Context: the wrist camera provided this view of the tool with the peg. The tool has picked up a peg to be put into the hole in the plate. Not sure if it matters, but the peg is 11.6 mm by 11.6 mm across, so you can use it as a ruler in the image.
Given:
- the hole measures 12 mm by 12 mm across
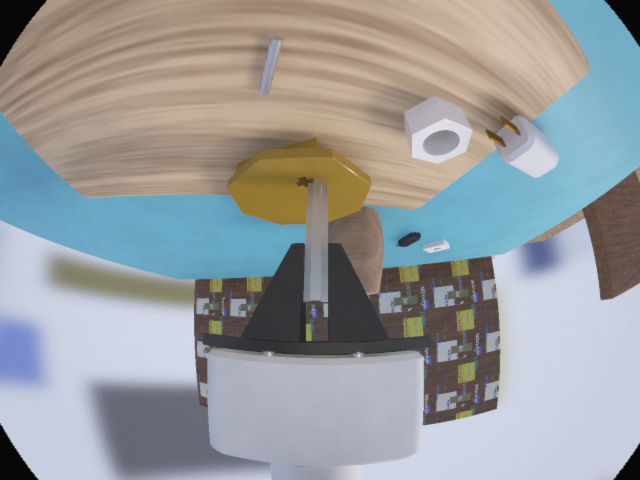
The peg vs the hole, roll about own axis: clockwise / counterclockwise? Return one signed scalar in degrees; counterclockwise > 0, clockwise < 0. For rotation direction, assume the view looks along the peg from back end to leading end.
-19.2
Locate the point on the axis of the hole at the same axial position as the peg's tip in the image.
(305, 186)
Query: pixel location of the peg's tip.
(317, 185)
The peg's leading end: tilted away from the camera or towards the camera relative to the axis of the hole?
away
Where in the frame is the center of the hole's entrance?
(305, 182)
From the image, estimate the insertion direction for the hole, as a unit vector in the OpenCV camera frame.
[-0.04, -0.96, 0.28]
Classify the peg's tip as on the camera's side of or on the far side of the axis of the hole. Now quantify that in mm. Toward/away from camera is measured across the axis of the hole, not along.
camera's side, 1 mm
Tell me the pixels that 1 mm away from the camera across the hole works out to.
0.9
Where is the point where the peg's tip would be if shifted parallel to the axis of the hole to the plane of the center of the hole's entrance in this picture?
(317, 181)
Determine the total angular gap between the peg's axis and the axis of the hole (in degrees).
7.0°
